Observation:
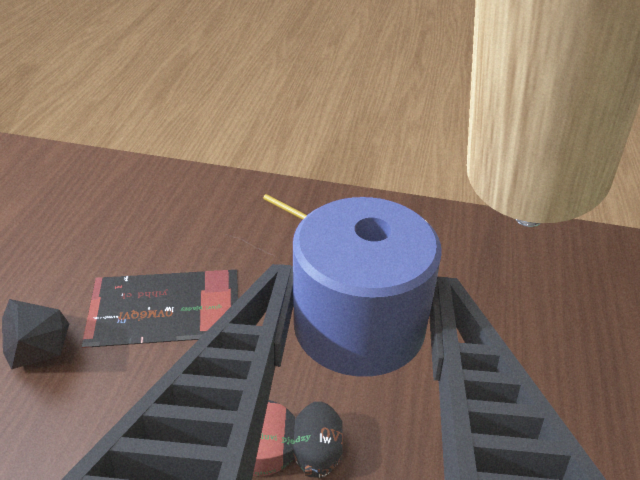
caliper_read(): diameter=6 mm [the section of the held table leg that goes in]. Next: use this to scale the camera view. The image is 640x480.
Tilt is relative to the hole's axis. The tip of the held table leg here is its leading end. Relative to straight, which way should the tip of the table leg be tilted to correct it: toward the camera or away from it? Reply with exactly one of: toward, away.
toward
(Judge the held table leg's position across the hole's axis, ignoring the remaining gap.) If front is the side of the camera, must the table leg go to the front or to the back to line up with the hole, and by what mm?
To the front, 11 mm.
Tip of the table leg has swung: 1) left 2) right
2
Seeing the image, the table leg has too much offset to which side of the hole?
The right
